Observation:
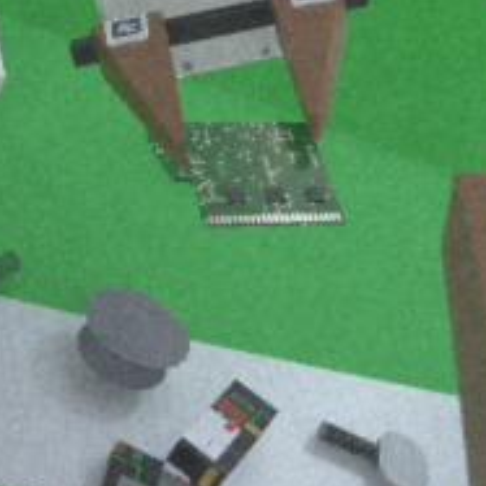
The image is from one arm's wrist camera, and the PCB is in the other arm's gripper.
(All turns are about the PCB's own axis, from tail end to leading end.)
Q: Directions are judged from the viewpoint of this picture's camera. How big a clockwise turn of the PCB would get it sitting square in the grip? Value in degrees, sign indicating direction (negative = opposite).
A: -16
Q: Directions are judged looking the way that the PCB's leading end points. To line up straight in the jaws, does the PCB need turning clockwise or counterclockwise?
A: Clockwise
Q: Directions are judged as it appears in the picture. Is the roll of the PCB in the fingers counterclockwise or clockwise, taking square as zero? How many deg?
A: Clockwise, 16°
